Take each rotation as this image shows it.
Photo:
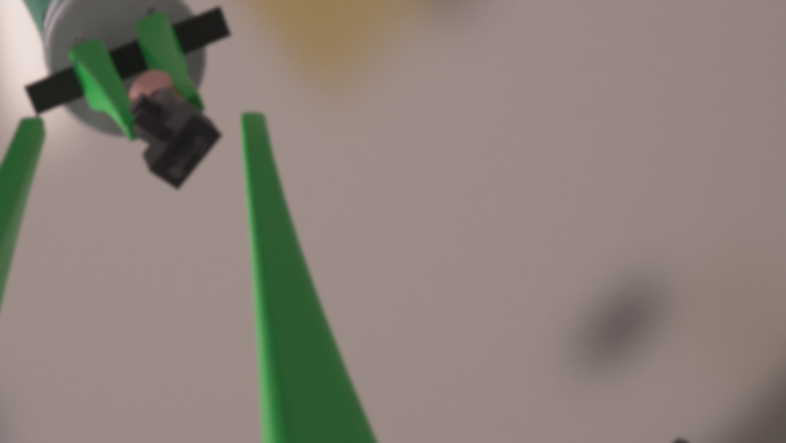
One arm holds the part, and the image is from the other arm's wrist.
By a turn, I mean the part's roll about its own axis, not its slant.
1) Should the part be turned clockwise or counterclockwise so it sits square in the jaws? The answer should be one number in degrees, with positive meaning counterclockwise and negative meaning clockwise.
-31
